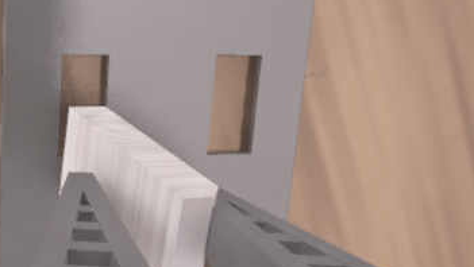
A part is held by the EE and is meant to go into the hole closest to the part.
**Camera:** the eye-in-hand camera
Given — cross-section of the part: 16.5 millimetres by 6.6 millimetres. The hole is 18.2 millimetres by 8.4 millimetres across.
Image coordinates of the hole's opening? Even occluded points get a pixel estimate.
[83, 106]

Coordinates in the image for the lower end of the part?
[79, 150]

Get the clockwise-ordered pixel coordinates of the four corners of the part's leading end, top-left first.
[71, 110], [96, 110], [87, 187], [62, 188]

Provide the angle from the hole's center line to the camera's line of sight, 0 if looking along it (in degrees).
18

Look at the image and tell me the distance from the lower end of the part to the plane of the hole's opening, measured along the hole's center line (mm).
2

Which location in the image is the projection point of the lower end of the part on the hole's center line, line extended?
[86, 109]

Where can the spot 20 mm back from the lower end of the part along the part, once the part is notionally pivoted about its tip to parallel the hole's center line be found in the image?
[107, 184]

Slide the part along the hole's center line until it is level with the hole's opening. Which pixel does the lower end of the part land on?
[76, 146]

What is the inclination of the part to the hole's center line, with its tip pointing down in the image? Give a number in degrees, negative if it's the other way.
-5

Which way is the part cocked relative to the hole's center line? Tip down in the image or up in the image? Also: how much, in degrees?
5° up

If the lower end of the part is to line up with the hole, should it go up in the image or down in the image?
Up

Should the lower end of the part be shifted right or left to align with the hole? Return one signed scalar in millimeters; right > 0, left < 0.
+1

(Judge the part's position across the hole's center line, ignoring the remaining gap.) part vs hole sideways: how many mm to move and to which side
1 mm, right

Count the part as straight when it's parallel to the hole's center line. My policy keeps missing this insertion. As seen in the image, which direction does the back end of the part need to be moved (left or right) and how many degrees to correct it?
Left, 11 degrees

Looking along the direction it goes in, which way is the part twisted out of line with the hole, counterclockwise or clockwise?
It's twisted 2° clockwise out of line.

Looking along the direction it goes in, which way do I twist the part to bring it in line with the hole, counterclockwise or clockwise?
Twist it 2° counterclockwise.
